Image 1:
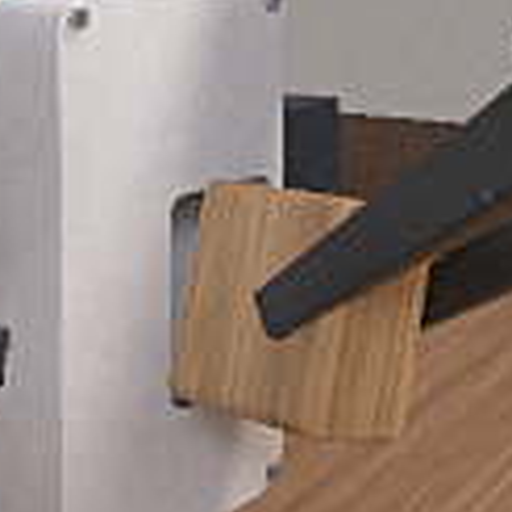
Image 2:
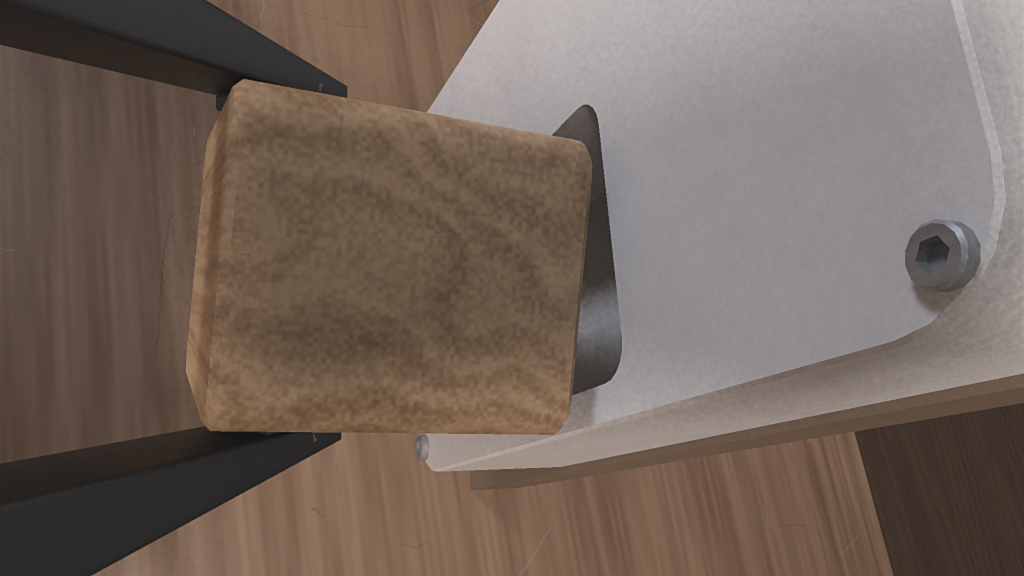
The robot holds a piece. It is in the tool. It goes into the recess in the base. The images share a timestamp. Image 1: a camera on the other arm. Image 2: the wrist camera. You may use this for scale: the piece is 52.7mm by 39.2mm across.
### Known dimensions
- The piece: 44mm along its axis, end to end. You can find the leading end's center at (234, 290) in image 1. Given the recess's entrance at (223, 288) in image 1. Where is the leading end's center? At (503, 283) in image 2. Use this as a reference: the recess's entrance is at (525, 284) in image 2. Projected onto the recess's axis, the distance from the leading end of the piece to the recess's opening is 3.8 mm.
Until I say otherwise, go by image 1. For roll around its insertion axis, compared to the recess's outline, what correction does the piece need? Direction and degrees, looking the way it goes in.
Counterclockwise 18.4°

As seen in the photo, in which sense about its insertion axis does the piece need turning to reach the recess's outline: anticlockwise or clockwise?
anticlockwise

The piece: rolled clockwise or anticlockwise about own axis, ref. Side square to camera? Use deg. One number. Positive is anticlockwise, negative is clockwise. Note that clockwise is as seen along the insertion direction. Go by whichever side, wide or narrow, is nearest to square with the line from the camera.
2.7

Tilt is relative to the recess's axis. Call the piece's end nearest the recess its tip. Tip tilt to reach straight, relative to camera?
1.7° toward the camera.

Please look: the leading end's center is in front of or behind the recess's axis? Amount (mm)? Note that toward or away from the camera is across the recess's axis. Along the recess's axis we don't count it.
0.0 mm

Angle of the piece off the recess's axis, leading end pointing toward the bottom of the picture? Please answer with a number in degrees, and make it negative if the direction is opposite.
0.4

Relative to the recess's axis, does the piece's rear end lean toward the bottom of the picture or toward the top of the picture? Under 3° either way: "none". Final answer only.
none

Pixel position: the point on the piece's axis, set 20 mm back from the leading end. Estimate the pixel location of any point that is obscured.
(295, 305)

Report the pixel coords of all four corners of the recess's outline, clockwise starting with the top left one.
(169, 198), (271, 172), (272, 369), (170, 414)

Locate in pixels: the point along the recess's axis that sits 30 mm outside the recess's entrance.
(317, 311)

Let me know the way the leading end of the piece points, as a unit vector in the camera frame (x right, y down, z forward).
[-0.76, -0.01, 0.65]

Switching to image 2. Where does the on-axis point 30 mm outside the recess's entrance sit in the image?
(336, 272)

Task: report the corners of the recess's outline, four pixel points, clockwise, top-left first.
(595, 90), (626, 376), (472, 431), (461, 226)

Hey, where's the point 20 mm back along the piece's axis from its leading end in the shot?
(379, 271)

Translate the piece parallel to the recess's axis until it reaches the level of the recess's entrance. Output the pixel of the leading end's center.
(525, 284)

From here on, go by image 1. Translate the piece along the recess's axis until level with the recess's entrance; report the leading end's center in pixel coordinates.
(223, 288)

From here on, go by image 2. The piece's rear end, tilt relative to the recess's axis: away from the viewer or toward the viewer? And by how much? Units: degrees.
Toward, 0.5°
